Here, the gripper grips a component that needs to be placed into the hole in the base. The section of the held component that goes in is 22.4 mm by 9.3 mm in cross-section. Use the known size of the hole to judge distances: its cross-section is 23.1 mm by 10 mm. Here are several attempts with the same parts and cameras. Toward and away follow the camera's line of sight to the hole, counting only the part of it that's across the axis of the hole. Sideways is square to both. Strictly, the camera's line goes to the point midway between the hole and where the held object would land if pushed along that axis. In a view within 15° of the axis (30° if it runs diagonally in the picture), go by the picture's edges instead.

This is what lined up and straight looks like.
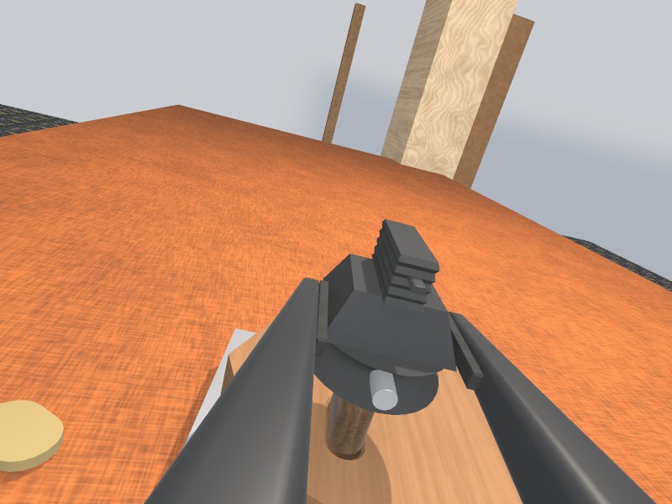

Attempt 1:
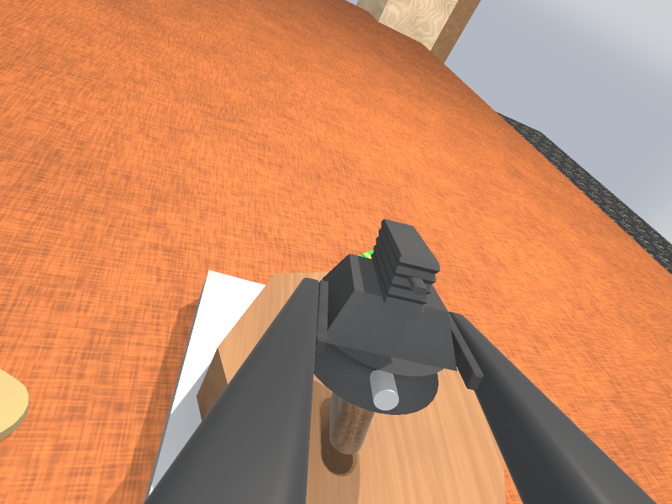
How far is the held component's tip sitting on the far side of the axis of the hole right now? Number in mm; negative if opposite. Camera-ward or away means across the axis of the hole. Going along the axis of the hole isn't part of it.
-0.1
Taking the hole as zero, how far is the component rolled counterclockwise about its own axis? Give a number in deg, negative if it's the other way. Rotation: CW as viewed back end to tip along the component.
-9
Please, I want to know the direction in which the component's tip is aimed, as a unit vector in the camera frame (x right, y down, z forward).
[-0.25, 0.91, 0.34]
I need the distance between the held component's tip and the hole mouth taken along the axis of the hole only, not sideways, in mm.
5.2 mm

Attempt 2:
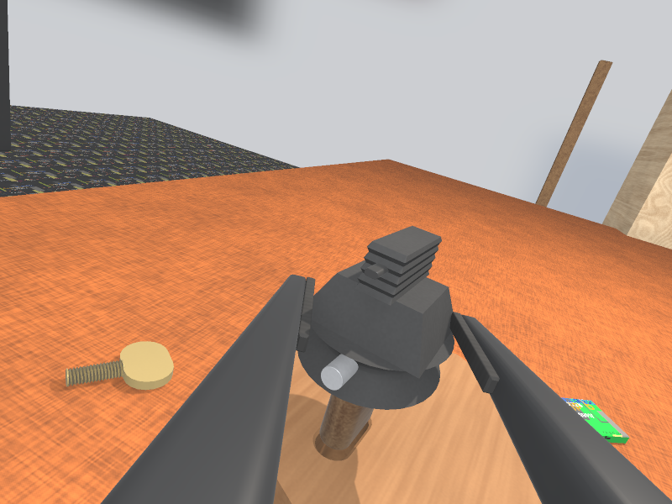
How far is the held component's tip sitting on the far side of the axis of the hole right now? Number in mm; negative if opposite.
-0.2
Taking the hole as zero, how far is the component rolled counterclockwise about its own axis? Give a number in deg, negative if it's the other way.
0
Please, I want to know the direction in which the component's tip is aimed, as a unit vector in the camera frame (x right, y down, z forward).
[-0.25, 0.91, 0.34]
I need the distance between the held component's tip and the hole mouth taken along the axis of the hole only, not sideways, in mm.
2.4 mm

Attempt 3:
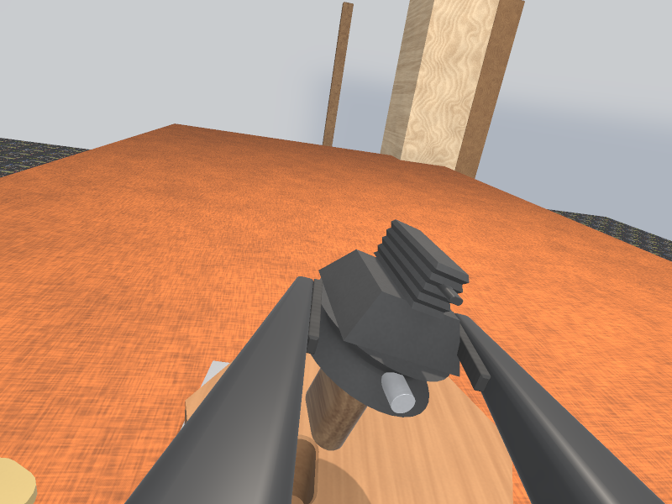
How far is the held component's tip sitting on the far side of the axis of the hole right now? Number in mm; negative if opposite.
+5.7
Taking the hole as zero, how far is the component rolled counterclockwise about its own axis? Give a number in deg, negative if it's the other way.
+12
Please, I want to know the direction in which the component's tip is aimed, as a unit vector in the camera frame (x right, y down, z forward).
[-0.45, 0.84, 0.30]
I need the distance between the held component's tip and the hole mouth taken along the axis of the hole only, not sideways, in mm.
13.8 mm

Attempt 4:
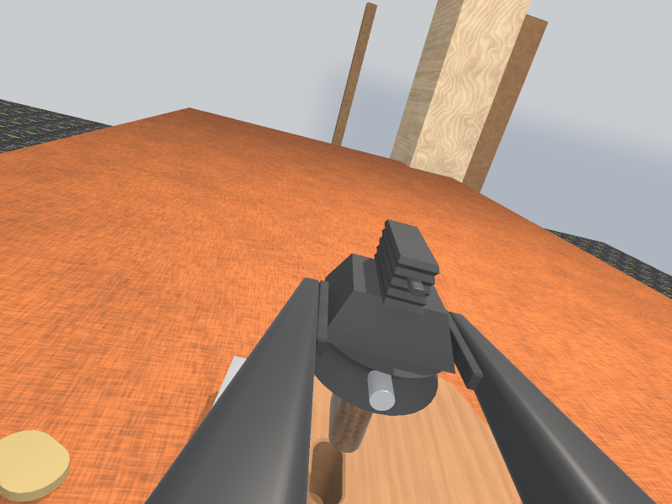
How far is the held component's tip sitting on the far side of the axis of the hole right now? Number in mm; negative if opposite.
0.0
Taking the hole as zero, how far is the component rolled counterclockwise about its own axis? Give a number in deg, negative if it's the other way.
0
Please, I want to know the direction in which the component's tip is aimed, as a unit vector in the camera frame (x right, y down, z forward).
[-0.26, 0.90, 0.36]
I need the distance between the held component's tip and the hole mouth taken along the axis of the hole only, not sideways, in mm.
19.4 mm

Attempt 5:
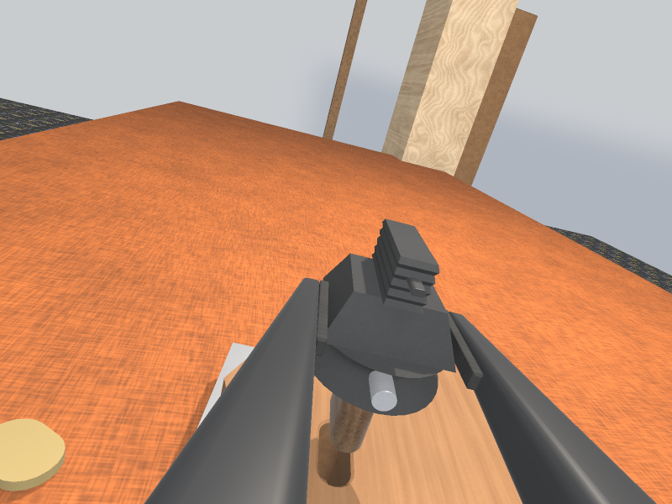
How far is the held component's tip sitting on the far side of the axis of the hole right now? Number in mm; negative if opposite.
+0.2
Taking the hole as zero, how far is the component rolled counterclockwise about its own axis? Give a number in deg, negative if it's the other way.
0
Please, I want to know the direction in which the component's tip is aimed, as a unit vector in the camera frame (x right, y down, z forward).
[-0.25, 0.90, 0.36]
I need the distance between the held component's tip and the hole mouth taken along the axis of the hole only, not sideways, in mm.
10.8 mm

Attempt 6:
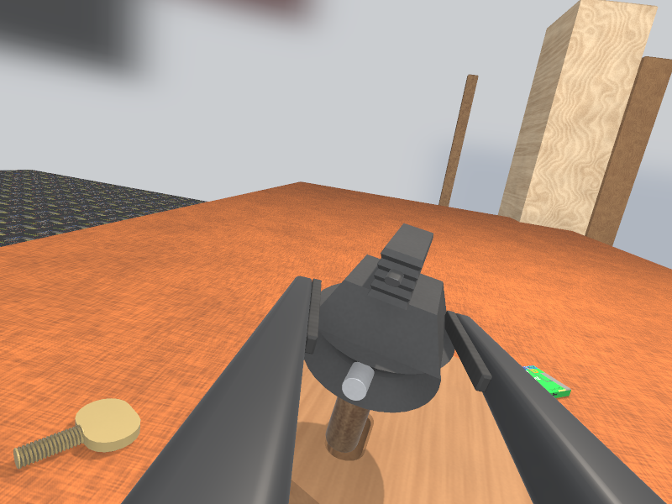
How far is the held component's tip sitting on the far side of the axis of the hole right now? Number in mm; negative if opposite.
-2.1
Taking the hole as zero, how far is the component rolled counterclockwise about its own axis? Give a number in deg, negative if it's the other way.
-1
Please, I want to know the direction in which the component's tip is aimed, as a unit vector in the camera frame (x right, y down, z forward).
[-0.25, 0.91, 0.34]
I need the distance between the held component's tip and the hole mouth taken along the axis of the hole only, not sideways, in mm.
3.4 mm

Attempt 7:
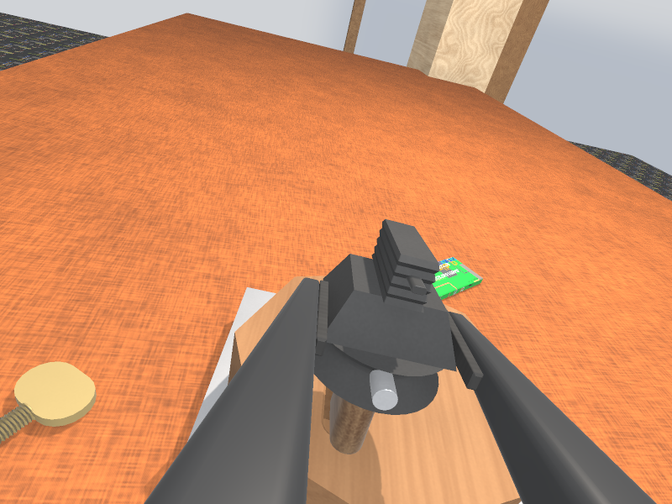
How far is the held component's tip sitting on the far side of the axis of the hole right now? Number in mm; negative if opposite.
-9.1
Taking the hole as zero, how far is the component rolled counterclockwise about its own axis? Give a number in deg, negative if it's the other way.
0
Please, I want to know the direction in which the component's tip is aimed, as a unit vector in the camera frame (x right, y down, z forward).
[-0.25, 0.91, 0.34]
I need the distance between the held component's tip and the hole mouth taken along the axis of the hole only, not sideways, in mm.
3.5 mm
